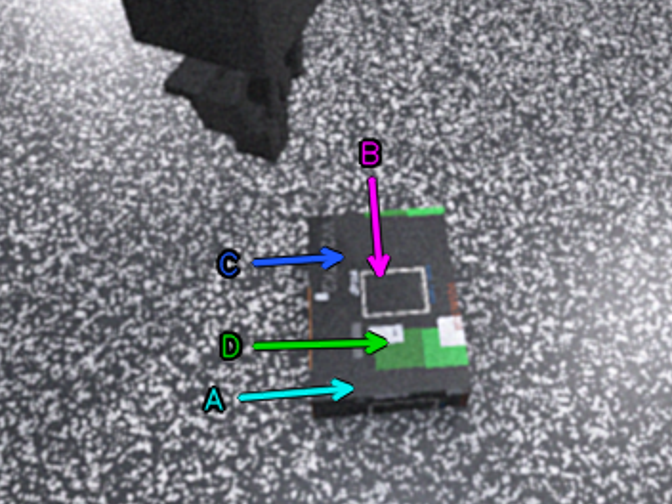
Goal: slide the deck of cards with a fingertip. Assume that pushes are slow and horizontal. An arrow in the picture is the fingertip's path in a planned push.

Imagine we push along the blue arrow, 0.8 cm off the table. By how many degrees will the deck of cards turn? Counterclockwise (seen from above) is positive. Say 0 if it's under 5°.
-22
